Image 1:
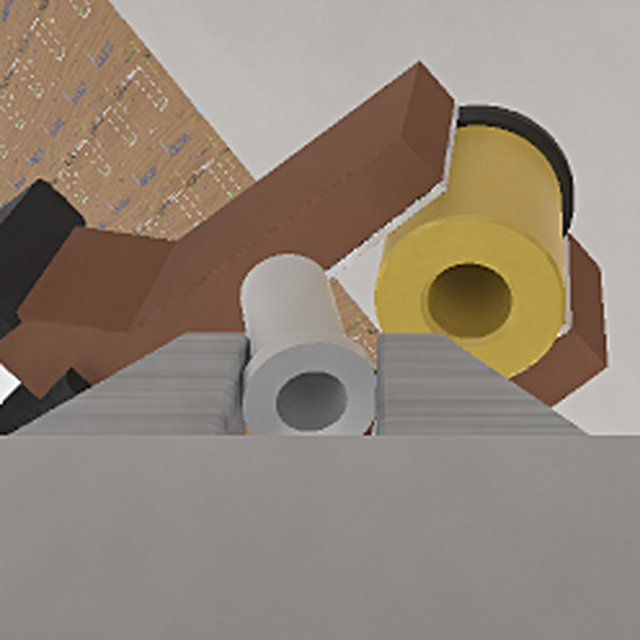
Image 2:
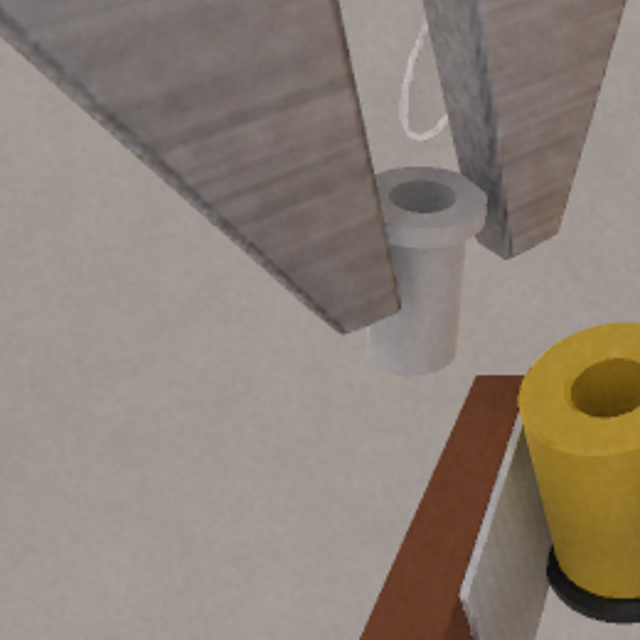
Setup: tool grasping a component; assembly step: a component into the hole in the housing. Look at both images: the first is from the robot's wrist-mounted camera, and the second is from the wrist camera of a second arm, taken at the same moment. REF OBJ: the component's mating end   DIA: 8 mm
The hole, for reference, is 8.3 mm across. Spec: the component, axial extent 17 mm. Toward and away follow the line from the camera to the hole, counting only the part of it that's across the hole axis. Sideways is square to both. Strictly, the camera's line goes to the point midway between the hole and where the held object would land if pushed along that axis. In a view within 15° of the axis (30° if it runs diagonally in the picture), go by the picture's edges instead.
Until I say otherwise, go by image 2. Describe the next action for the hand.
Swing the component's tail end 15° left and 5° towards the camera, pivoting on its tip. Shift the component 17 mm right and 1 mm away from the camera. Then push it straight in.
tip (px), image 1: x=285, y=294
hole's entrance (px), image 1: x=469, y=304
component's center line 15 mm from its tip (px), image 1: x=309, y=389
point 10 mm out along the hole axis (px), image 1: x=464, y=357
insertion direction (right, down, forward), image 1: [0.10, -0.51, 0.85]
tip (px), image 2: x=412, y=349
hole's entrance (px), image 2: x=610, y=383
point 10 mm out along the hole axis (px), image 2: x=597, y=312
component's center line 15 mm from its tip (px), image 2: x=422, y=213
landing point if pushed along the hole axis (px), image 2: x=439, y=436
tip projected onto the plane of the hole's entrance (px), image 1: x=306, y=235
